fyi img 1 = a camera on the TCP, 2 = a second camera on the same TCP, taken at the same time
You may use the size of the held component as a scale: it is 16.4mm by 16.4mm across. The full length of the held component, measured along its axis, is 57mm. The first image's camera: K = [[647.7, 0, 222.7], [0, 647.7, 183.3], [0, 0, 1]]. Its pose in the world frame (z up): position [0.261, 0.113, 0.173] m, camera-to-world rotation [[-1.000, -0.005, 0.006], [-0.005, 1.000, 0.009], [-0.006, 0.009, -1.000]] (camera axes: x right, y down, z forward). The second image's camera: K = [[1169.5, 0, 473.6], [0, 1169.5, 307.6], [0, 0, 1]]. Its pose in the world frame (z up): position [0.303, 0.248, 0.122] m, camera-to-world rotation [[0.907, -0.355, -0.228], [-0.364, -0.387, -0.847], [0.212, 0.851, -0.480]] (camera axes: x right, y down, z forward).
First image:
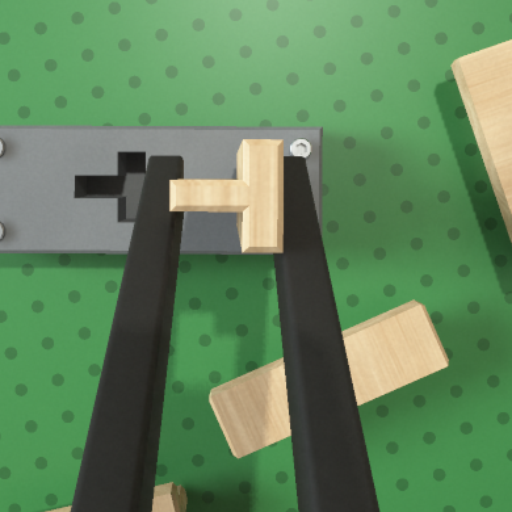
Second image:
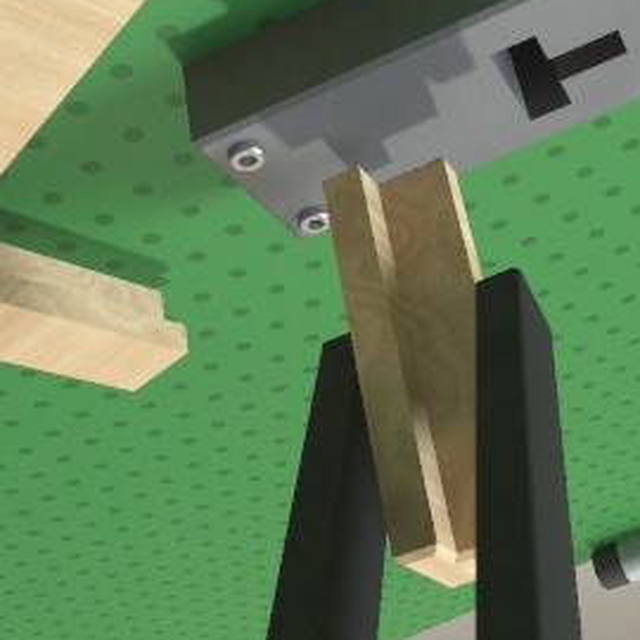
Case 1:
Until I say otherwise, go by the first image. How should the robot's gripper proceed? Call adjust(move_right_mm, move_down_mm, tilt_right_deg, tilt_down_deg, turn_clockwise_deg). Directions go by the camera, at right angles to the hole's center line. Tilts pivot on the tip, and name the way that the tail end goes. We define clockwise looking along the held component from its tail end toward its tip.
adjust(-28.4, -0.4, 0, 0, 0)
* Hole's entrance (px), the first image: (110, 186)
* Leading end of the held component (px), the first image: (226, 189)
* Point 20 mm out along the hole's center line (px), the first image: (93, 188)
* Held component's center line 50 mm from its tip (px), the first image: (226, 194)
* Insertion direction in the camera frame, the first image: [0.01, -0.01, 1.00]
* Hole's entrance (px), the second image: (566, 65)
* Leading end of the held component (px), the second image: (397, 182)
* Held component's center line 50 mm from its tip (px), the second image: (469, 503)
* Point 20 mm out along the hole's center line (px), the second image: (603, 177)
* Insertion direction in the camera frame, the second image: [-0.21, -0.85, 0.48]
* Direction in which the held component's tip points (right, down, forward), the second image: [-0.21, -0.85, 0.48]
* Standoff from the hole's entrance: 7.5 mm
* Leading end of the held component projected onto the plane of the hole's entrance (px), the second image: (388, 141)
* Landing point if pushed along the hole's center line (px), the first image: (226, 188)
